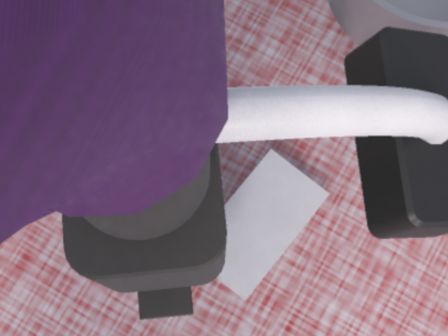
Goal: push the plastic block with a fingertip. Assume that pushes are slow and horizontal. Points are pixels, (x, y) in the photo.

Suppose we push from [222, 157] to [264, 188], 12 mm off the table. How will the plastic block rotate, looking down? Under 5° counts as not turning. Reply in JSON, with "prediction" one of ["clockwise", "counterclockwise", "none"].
{"prediction": "clockwise"}
